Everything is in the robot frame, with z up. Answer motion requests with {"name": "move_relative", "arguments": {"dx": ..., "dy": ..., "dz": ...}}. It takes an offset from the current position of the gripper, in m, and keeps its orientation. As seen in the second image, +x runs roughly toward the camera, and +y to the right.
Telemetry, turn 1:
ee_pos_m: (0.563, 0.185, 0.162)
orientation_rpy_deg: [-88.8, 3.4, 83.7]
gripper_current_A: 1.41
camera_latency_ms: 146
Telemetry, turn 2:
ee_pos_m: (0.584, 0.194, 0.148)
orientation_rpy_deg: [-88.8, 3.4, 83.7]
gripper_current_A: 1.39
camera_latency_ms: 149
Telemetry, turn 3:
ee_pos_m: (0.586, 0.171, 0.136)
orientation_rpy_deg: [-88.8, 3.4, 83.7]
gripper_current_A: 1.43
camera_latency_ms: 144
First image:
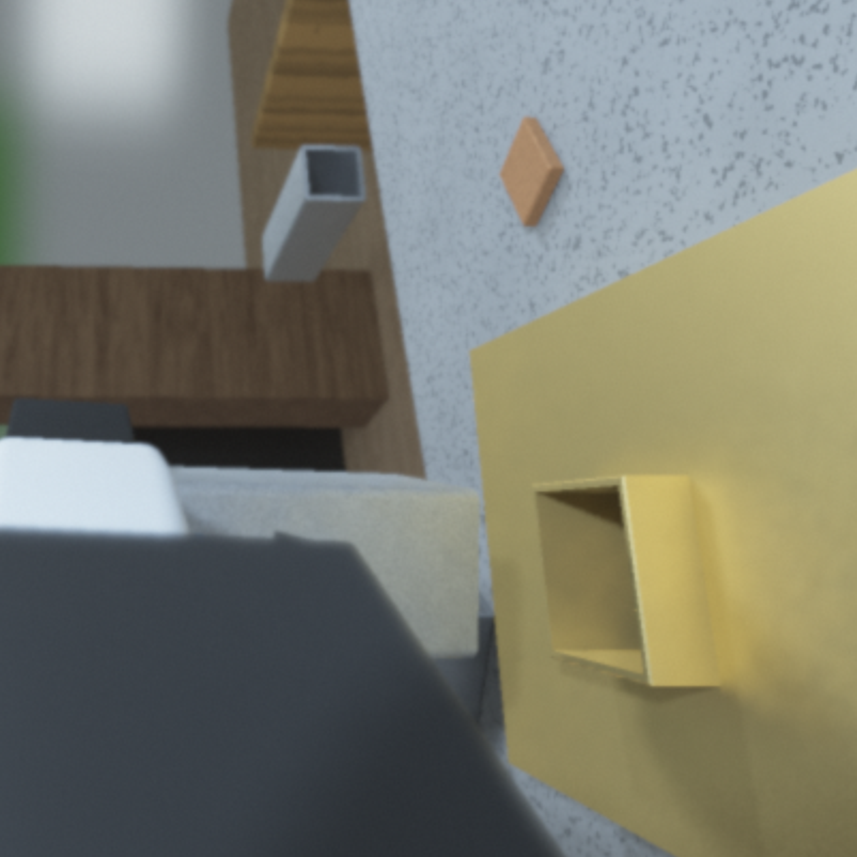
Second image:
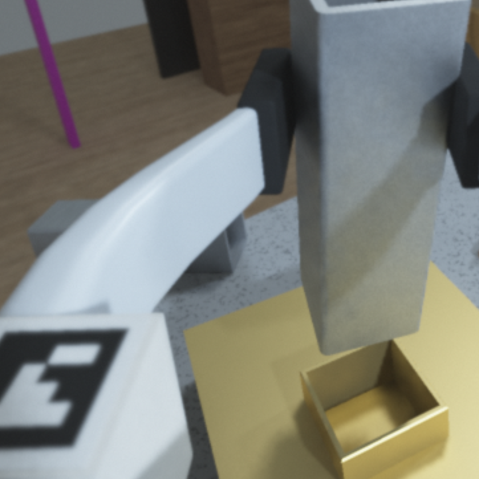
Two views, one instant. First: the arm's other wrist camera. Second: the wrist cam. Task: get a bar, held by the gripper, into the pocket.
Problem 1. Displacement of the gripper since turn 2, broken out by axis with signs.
(0.002, -0.023, -0.012)
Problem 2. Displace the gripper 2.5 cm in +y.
{"name": "move_relative", "arguments": {"dx": 0.000, "dy": 0.025, "dz": 0.000}}
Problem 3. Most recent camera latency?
144 ms
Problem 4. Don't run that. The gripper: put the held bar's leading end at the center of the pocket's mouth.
{"name": "move_relative", "arguments": {"dx": 0.009, "dy": 0.000, "dz": -0.026}}
